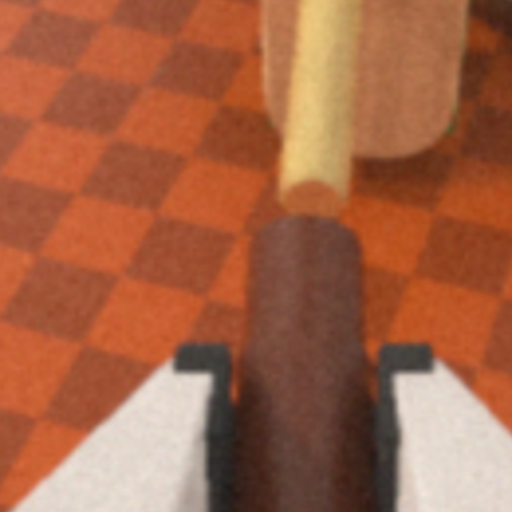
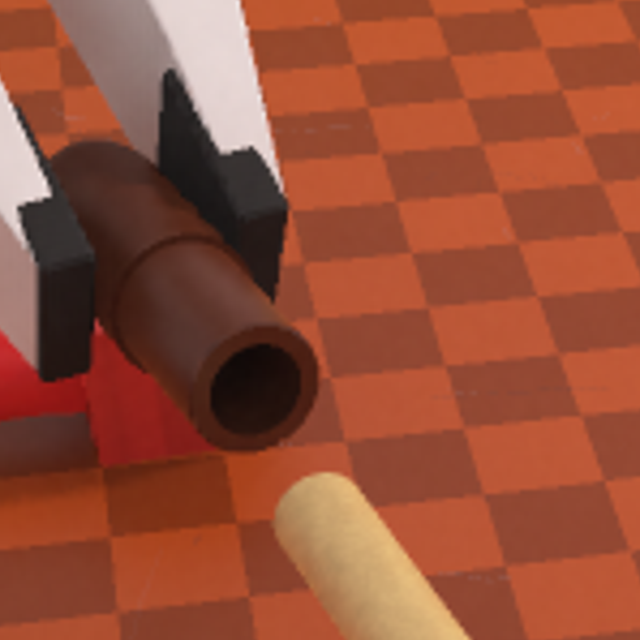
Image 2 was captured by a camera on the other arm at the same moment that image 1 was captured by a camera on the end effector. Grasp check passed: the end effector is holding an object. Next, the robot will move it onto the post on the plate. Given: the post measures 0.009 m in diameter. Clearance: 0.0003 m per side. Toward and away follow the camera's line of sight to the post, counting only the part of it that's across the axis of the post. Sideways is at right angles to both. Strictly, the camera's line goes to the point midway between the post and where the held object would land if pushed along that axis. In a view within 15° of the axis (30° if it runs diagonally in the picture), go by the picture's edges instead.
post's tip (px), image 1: [312, 200]
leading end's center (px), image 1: [305, 254]
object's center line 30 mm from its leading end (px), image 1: [303, 470]
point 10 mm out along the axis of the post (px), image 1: [307, 257]
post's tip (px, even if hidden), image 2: [315, 510]
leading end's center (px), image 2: [256, 390]
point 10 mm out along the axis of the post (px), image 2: [277, 457]
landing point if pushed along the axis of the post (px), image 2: [309, 464]
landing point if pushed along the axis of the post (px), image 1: [313, 170]
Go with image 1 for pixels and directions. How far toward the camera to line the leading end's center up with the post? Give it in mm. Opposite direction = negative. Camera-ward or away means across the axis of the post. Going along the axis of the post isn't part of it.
-5.1
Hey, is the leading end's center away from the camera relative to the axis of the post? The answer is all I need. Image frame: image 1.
no
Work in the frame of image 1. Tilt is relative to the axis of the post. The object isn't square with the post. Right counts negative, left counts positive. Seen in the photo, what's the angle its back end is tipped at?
-4°
